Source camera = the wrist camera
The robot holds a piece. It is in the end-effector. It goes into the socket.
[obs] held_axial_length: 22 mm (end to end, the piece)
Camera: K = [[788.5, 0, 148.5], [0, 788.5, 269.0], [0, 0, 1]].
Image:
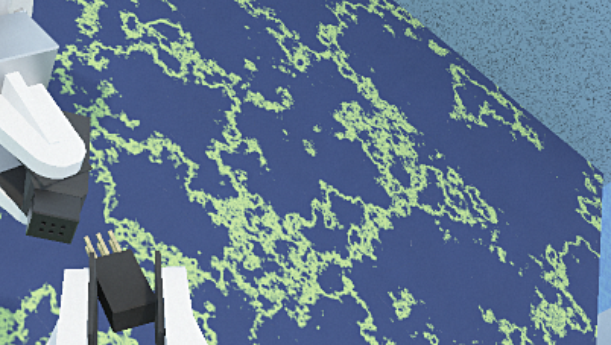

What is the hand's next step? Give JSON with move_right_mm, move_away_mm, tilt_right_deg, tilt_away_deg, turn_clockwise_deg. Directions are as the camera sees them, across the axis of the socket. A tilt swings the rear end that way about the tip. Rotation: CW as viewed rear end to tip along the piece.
{"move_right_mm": -10.4, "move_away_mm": 29.5, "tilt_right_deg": -19, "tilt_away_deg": 5, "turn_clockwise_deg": 18}
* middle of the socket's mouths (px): [52, 228]
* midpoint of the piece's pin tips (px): [98, 239]
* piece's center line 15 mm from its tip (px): [122, 290]
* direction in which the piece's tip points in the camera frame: [-0.35, -0.67, 0.65]
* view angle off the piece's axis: 46 degrees
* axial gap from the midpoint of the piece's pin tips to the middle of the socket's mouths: 30.6 mm
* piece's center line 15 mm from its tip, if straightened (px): [96, 296]
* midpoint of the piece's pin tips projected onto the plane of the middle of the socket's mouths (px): [100, 142]
